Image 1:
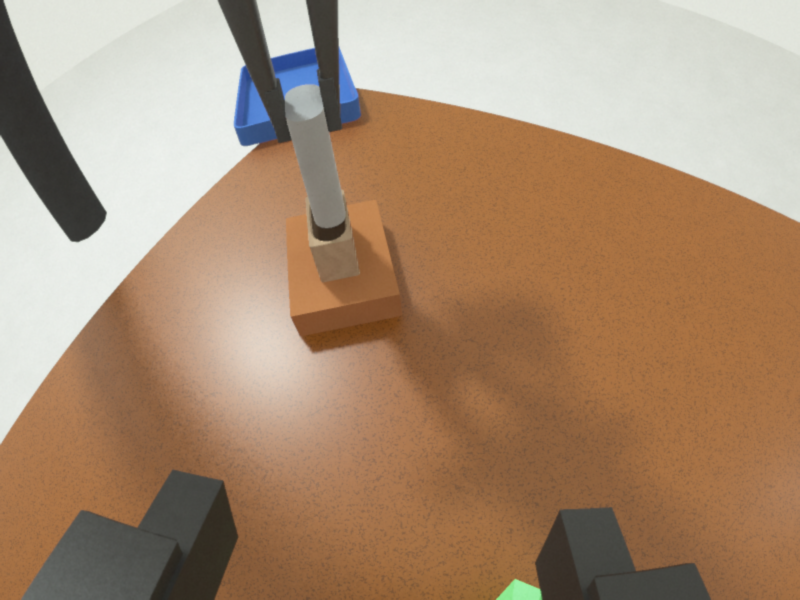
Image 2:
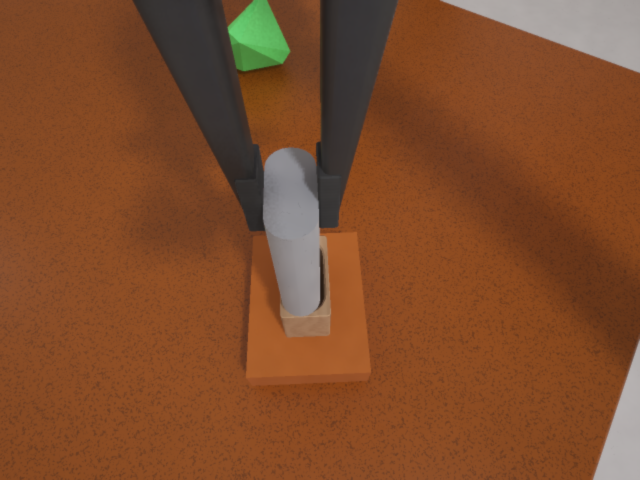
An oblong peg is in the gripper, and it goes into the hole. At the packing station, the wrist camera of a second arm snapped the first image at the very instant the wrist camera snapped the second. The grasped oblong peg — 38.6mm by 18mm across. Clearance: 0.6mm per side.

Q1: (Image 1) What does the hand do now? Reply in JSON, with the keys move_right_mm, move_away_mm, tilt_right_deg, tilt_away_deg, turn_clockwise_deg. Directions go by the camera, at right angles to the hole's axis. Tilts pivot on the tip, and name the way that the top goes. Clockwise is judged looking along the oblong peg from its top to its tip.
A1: {"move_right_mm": -2.3, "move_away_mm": -4.2, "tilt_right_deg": 0, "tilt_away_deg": 0, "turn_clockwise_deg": 0}
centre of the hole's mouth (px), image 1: (327, 216)
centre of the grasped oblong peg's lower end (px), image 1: (328, 204)
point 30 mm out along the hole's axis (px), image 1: (316, 176)
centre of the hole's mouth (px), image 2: (304, 274)
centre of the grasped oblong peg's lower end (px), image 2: (300, 278)
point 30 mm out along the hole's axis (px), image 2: (301, 244)
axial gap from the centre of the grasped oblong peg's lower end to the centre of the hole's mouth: 5 mm
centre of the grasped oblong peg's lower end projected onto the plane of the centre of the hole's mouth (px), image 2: (300, 282)
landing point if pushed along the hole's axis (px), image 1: (329, 210)
